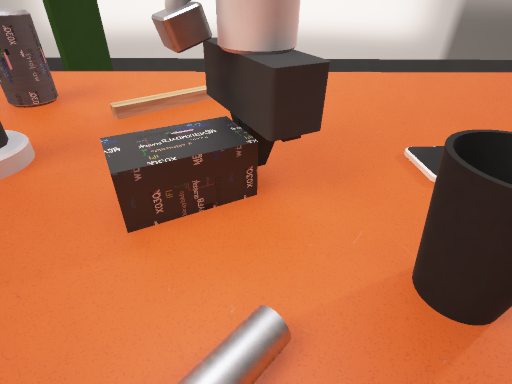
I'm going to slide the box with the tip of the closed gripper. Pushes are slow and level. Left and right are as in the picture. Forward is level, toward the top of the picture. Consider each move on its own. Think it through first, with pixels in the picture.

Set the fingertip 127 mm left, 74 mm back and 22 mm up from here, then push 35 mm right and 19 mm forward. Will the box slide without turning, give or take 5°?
Center of mass: (182, 167)
Path: (87, 184) to (142, 171)
The line of the push goes through the center of mass.
That leaves almost no lever to turn it.
Answer: Yes

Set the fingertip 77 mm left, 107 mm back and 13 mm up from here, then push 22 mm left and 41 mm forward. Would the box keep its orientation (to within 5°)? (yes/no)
Center of mass: (182, 167)
Path: (142, 223) to (130, 188)
Looking along the push, its line passes 45 mm left of the center of mass.
Pushing on the left turns it clockwise.
Answer: no

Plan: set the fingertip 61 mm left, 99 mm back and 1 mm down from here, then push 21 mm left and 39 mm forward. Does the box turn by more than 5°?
Center of mass: (182, 167)
Path: (171, 230) to (156, 198)
Looking along the push, its line passes 27 mm left of the center of mass.
Pushing on the left turns it clockwise.
Answer: Yes.
